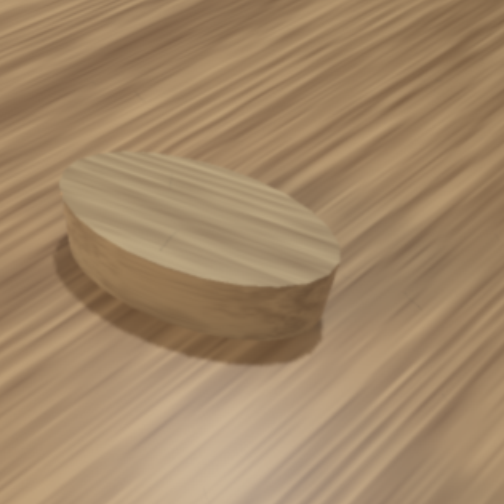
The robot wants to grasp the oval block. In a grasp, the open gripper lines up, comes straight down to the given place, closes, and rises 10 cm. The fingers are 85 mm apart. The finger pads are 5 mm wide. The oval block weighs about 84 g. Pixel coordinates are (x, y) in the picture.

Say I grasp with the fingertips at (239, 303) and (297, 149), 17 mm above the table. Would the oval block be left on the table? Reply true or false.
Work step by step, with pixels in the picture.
Way in: a finger hits the oval block at (236, 274).
Answer: true
